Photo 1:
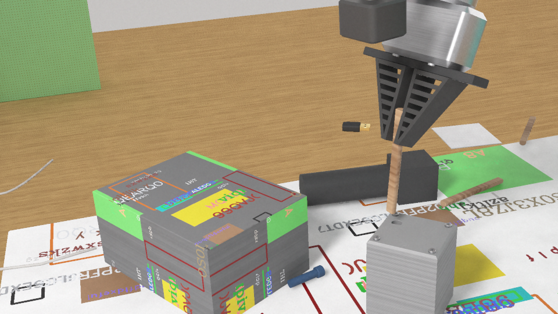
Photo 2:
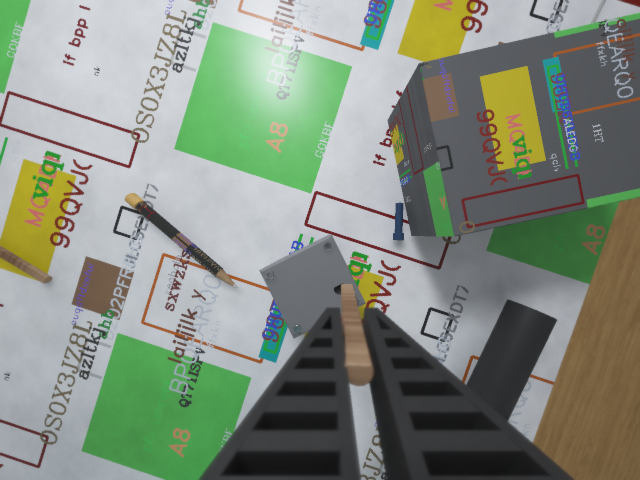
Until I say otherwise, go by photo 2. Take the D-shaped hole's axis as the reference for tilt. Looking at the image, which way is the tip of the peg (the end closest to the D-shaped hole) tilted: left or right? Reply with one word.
right
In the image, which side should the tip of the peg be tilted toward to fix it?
Left
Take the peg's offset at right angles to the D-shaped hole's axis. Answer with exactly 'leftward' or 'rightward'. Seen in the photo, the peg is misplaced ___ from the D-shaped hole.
rightward
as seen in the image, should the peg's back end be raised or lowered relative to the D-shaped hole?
it should be raised.
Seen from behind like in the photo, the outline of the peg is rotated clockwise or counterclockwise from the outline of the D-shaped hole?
clockwise
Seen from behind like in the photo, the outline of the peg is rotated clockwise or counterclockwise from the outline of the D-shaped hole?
clockwise
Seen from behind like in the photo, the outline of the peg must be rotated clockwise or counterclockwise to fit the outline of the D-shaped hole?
counterclockwise
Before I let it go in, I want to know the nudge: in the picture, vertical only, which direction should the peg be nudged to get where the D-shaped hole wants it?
Down
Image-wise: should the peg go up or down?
Down
